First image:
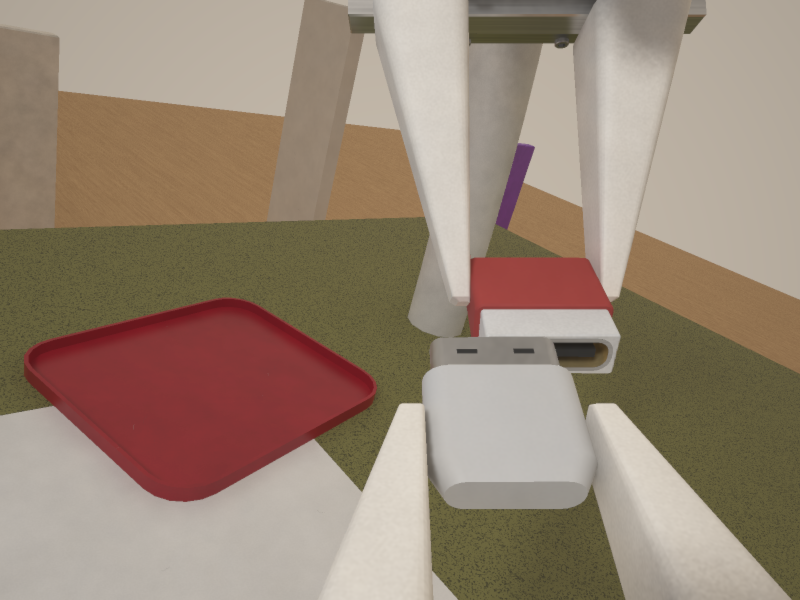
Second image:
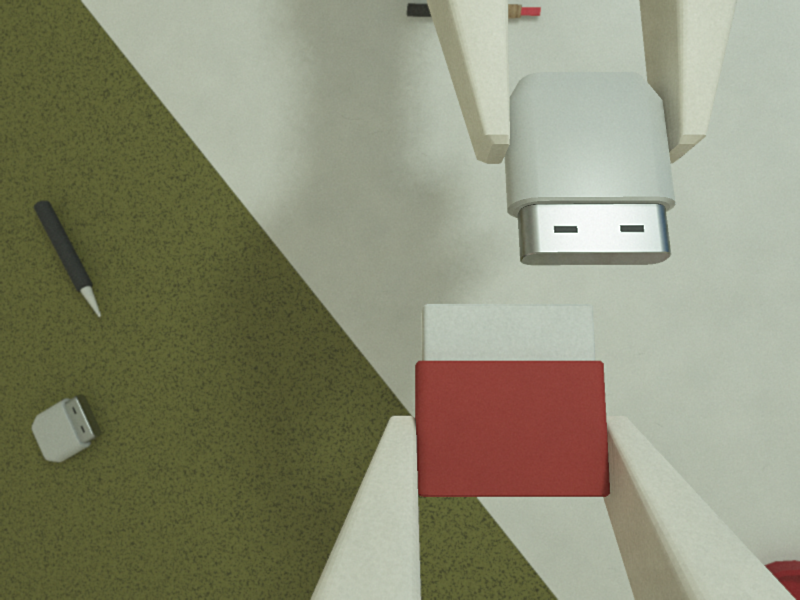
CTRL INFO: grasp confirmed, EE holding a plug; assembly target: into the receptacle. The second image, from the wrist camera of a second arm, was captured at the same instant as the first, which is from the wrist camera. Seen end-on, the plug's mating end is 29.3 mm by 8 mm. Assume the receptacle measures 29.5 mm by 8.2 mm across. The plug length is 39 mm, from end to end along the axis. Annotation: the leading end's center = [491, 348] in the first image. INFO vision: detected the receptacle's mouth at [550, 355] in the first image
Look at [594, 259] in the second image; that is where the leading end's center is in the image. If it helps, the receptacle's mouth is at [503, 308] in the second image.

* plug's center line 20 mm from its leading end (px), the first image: [502, 414]
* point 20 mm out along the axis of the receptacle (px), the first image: [567, 409]
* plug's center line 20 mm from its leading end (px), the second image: [586, 167]
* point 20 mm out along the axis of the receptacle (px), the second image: [501, 216]
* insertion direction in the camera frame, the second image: [0.00, 0.99, -0.15]
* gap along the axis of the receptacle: 8.6 mm
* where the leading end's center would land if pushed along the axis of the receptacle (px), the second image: [596, 302]
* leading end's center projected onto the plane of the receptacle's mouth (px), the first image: [487, 327]
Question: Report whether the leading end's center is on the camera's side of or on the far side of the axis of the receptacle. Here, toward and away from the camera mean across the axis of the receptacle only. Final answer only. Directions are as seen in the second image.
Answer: camera's side
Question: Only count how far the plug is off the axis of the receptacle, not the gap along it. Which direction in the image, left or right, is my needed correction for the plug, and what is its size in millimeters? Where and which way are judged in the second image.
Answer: Left, 18.5 mm
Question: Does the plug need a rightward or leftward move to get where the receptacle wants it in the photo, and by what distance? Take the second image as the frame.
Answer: Leftward, 18.5 mm
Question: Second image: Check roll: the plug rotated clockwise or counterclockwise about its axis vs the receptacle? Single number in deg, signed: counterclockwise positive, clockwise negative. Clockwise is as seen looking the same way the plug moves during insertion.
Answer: 0
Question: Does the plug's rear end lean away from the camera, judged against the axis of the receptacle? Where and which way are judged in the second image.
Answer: yes
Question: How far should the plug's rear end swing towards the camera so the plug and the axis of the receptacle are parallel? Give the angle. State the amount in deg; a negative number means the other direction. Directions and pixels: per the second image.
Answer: 6
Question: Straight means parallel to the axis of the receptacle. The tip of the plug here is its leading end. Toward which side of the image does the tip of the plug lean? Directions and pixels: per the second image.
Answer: Right
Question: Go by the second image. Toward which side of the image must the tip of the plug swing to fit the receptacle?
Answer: Left
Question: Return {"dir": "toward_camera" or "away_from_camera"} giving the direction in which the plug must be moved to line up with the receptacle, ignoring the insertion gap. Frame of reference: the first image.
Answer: {"dir": "away_from_camera"}
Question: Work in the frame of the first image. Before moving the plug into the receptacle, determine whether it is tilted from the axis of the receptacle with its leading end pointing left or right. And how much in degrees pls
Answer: 2° right
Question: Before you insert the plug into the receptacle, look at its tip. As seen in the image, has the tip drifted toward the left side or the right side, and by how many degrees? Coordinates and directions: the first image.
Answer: The right side, 2 degrees
